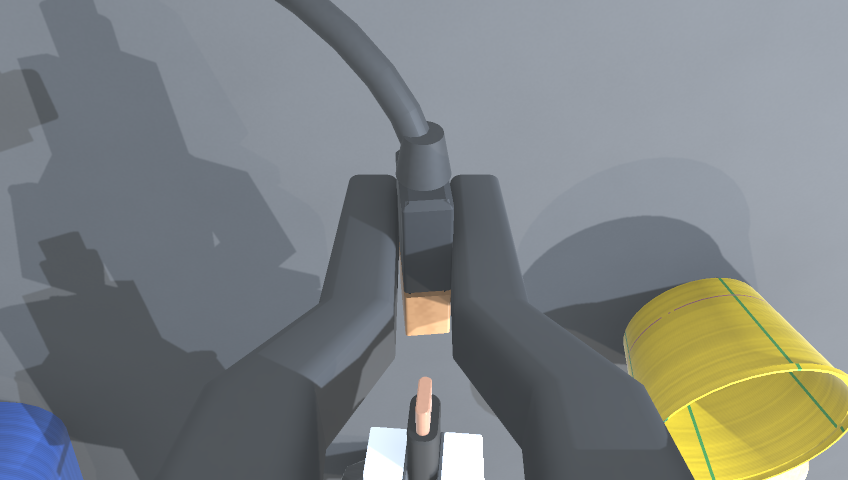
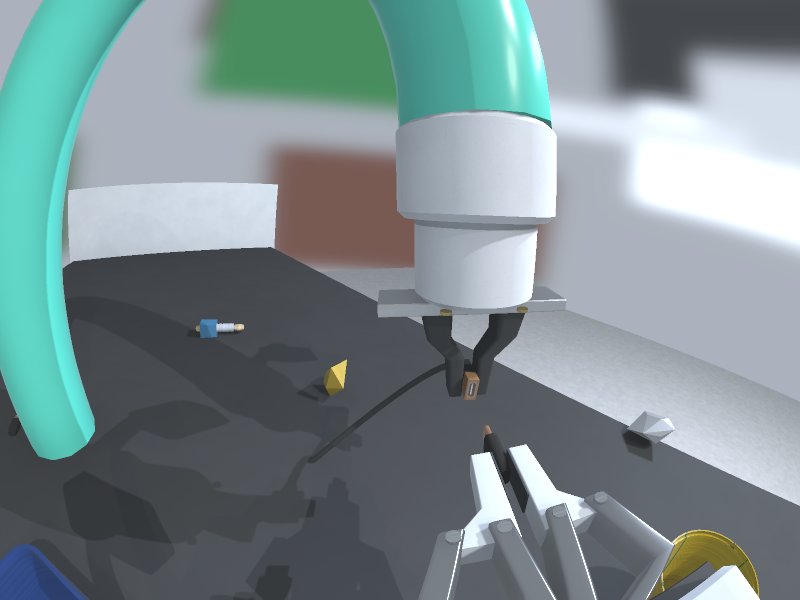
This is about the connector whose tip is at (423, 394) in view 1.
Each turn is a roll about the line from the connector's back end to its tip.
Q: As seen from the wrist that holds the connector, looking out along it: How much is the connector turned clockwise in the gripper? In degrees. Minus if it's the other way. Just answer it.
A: 0
